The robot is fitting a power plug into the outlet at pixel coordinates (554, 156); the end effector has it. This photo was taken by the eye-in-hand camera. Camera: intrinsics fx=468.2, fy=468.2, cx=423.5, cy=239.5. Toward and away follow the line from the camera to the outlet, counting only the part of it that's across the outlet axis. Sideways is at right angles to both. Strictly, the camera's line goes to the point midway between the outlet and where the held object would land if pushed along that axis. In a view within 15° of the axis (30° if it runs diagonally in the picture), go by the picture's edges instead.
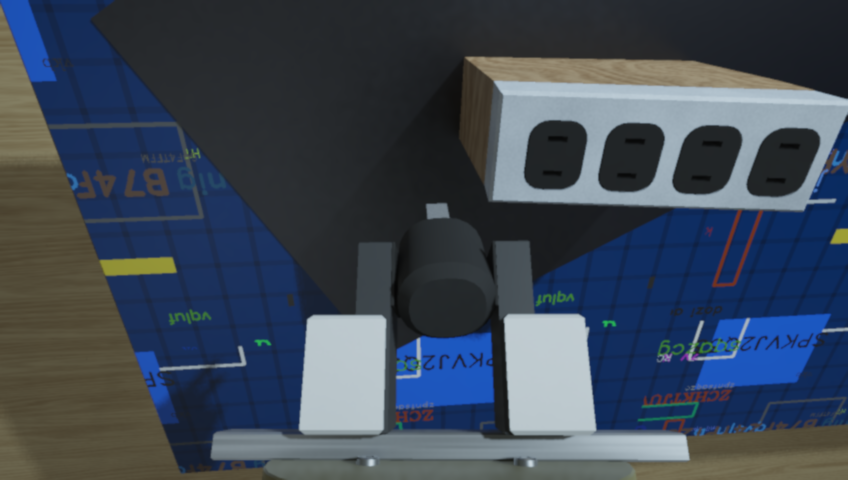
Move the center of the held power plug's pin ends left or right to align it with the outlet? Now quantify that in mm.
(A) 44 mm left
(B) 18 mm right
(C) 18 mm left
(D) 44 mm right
D
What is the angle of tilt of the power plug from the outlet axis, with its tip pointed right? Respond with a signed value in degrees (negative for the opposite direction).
-3
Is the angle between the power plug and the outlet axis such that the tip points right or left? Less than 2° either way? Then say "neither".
Left
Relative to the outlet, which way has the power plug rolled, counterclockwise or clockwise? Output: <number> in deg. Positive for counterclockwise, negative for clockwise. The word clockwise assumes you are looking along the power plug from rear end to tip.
3
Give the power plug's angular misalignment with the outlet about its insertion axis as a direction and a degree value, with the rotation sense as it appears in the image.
anticlockwise 3 deg
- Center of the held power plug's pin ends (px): (436, 223)
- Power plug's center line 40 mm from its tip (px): (446, 297)
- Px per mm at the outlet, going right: 2.9
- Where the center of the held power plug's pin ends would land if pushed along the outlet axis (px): (436, 190)
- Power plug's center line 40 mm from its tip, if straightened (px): (436, 296)
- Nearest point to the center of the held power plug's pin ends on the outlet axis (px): (576, 185)
